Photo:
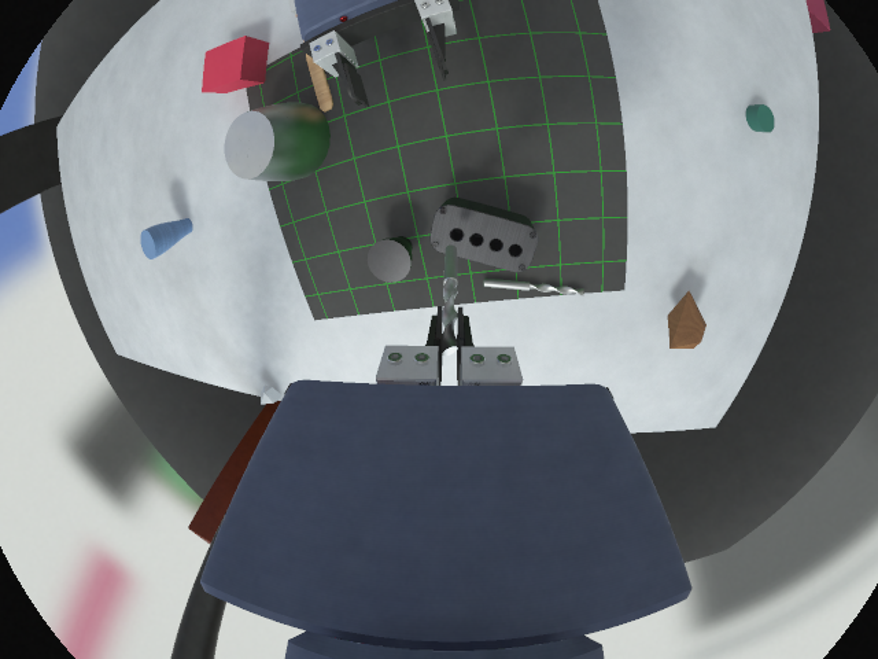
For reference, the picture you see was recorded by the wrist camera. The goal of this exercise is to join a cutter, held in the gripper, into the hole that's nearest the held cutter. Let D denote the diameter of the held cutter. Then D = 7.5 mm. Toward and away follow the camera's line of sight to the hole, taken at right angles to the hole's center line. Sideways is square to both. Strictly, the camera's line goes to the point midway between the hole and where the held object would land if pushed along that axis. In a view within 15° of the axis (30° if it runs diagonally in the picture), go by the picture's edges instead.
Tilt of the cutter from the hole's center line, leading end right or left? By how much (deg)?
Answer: 9° left
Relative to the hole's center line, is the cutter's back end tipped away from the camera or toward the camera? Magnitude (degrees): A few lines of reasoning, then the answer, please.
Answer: Leading end at (451, 249)
50 mm back along its center line: (450, 294)
If it were straight, that would be at (438, 281)
The difference has a component of 8.7 px away from the camera
At about 1.84 px/mm, that's 8.7 / 1.84 = 4.7 mm
Its back end leans asin(4.7 / 50) = 5° that way, so its leading end points toward the camera
Final answer: 5° away
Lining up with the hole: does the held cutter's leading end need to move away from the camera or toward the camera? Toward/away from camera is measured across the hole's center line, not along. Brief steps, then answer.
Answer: Leading end at (451, 249), hole at (456, 234)
Gap along the axis ≈ 26.7 mm
Pushed straight in, it lands at (455, 238)
Its miss has a component of 3.7 px away from the camera
Scale that way ≈ 1.35 px/mm
Offset = 3.7 / 1.35 = 2.7 mm
Final answer: toward
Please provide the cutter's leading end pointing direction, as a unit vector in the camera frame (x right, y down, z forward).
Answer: [0.01, -0.65, 0.76]
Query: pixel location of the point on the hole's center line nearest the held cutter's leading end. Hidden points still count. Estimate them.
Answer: (452, 245)
